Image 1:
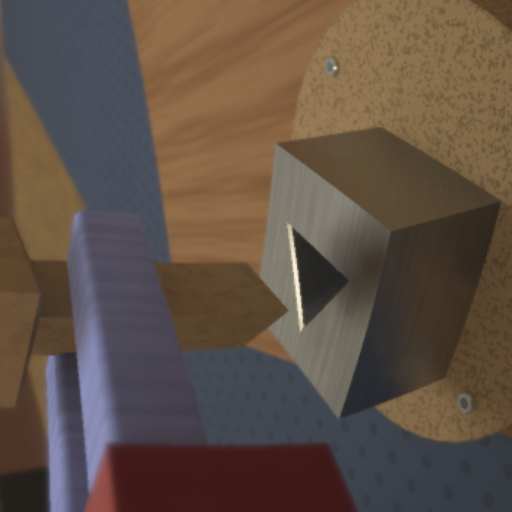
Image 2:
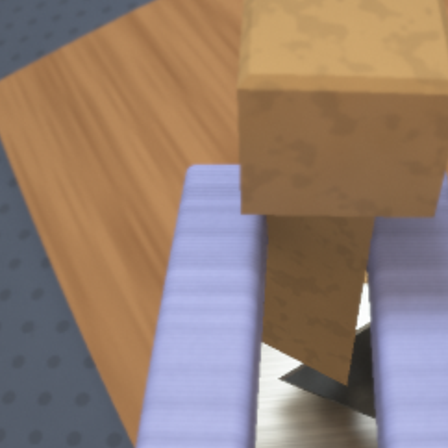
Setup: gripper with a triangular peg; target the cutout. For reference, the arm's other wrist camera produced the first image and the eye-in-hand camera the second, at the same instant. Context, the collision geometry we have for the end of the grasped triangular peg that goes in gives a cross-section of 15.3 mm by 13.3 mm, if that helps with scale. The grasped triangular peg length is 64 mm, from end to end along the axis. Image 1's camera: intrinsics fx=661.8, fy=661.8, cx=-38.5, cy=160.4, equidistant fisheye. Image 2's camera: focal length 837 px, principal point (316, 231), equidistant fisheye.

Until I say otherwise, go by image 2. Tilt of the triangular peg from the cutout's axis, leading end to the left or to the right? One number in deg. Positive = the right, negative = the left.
-12
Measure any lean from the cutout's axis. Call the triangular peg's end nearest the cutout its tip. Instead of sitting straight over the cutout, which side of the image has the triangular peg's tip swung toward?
Left
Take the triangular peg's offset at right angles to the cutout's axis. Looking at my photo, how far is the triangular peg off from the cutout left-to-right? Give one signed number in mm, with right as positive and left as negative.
-3.5 mm
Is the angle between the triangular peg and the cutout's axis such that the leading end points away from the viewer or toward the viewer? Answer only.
Away
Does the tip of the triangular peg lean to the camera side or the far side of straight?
It leans to the far side, by 4°.
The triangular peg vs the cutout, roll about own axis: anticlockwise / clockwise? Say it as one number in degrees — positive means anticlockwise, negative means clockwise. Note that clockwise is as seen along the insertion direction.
-1
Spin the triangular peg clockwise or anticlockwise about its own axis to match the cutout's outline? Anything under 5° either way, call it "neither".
neither
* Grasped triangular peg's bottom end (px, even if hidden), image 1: (263, 306)
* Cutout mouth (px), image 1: (311, 278)
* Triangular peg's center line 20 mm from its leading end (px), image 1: (163, 309)
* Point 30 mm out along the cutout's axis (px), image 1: (156, 313)
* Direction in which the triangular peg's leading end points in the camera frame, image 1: [0.99, 0.06, 0.16]
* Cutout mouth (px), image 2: (347, 371)
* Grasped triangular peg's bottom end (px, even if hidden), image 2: (316, 345)
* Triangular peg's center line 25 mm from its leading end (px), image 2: (325, 250)
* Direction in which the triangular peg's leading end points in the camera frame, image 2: [-0.05, 0.61, 0.79]
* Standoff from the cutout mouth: 9.5 mm
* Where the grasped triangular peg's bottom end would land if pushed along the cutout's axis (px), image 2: (326, 373)
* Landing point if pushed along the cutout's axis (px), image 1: (307, 295)
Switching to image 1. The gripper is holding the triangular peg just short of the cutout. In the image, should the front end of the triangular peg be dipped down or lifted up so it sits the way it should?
up
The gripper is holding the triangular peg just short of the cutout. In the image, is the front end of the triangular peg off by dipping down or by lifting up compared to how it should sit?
down
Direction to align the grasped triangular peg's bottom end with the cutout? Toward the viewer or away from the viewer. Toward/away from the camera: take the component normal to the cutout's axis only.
Toward
